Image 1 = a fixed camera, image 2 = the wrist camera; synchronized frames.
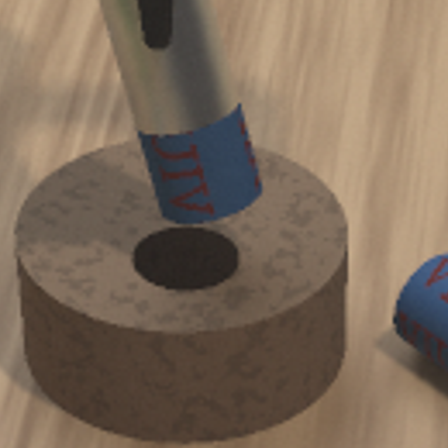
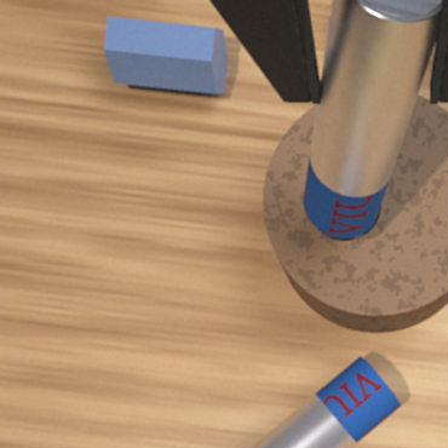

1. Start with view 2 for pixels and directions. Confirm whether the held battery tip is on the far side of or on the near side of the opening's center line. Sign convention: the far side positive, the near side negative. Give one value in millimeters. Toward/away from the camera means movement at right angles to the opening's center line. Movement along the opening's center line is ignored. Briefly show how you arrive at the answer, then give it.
View 2: lower end at (340, 205), opening at (344, 204)
View 1: lower end at (212, 201), opening at (186, 258)
Let g be the gap along the axis, d the offset away from view 2's camera, and s the offset to the right in view 2
s ≈ -1.1 mm
In view 2 it looks -0.2 mm out along the axis: 0.35 g + 0.94 d + 0.01 s = -0.2
In view 1 it looks 11.1 mm out along the axis: 0.81 g - 0.06 d + 0.58 s = 11.1
Solving: g = 14.1 mm, d = -5.4 mm
Answer: -5.4
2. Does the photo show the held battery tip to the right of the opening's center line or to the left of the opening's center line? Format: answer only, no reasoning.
left
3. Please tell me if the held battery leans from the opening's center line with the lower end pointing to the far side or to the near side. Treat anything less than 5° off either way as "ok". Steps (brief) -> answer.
Lower end at (340, 205)
50 mm back along its center line: (375, 61)
If it were straight, that would be at (328, 113)
The difference has a component of 51.6 px to the far side
At about 4.87 px/mm, that's 51.6 / 4.87 = 10.6 mm
Its upper end leans asin(10.6 / 50) = 12° that way, so its lower end points to the near side
Answer: near side
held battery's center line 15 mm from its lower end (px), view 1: (192, 131)
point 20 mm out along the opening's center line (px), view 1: (183, 174)
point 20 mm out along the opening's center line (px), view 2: (341, 176)
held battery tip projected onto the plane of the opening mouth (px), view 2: (343, 223)
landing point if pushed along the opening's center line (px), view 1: (213, 259)
